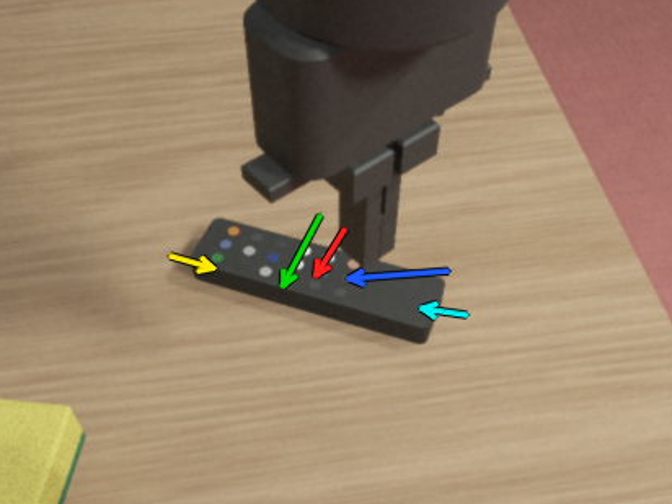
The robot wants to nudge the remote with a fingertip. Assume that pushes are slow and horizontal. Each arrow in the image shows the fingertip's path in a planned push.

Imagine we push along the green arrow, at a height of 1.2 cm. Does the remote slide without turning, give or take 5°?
No

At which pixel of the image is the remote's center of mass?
(316, 278)

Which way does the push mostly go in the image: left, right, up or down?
down
